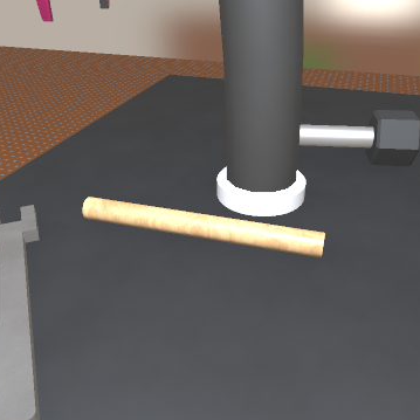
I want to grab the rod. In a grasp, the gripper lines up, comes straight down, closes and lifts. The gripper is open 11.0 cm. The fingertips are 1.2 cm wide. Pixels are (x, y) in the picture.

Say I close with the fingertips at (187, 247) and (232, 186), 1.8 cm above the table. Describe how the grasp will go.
It slips out as the fingers close.
